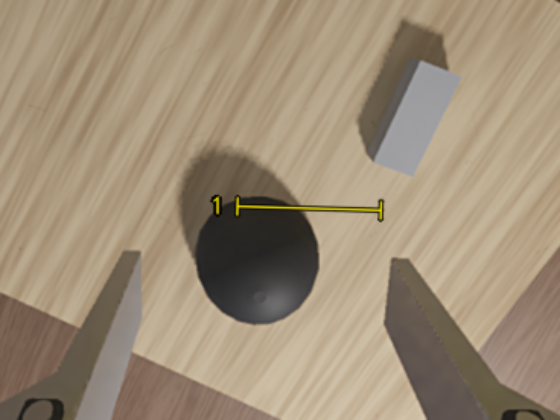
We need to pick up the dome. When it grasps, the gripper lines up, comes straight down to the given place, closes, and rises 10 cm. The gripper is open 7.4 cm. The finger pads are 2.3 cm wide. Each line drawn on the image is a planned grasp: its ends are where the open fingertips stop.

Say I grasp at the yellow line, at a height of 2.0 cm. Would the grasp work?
No.
